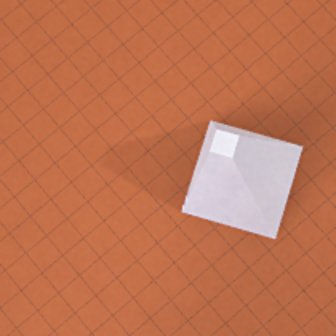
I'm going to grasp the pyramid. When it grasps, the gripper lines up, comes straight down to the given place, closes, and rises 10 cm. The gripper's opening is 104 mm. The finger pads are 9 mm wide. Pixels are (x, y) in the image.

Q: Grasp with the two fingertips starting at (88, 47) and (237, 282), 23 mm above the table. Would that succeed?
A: No
